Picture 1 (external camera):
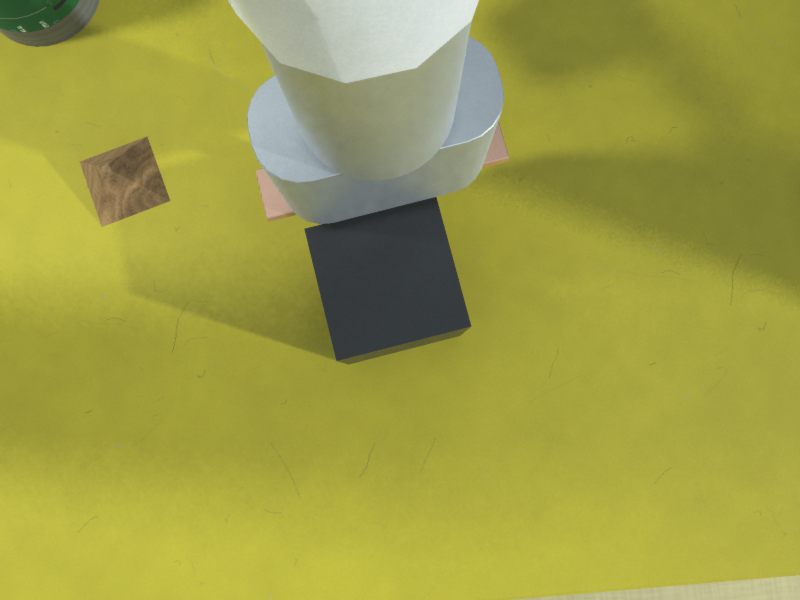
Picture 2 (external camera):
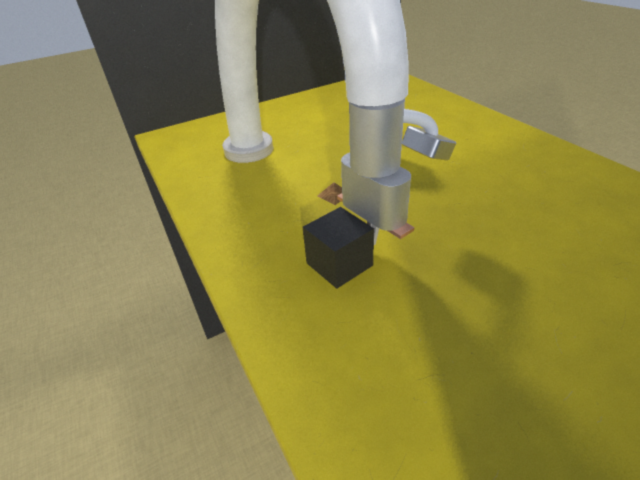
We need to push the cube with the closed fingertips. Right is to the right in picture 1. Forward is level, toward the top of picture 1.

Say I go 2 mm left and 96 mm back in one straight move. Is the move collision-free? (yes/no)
no
